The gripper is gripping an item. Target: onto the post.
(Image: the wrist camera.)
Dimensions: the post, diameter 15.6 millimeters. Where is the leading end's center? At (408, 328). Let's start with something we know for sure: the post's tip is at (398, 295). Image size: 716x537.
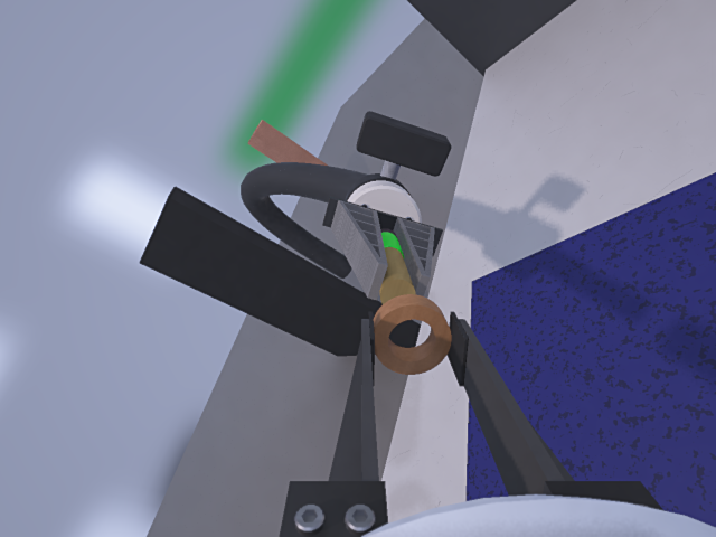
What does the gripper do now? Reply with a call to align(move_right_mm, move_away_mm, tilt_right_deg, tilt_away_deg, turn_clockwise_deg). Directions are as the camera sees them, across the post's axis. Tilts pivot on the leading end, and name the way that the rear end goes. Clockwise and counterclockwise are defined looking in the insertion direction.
align(-0.9, -1.3, 0, 0, 0)

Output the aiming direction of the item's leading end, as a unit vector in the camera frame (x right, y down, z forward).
[0.00, -0.32, 0.95]

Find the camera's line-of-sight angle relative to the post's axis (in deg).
23

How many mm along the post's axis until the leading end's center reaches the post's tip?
28.9 mm

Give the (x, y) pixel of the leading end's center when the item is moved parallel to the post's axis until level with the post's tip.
(400, 298)

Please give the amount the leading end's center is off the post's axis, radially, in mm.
1.6
